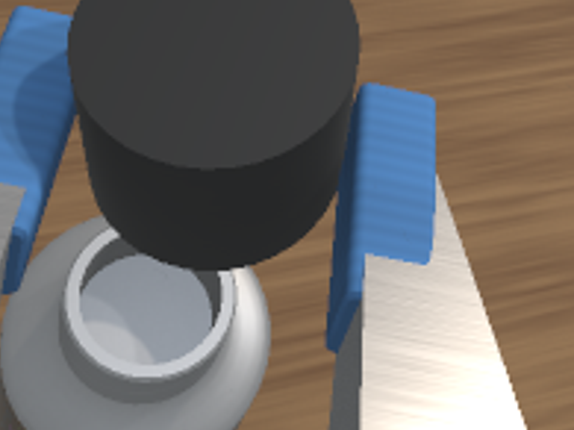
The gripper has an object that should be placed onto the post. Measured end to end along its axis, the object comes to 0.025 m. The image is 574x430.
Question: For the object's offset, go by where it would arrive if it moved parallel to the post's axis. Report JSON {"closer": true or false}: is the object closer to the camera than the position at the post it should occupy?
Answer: {"closer": false}
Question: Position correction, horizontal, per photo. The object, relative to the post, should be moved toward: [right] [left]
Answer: Left
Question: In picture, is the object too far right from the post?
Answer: Yes
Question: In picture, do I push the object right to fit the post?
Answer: No
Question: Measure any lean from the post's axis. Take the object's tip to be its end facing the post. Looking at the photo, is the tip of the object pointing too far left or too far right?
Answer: It's pointing too far right.
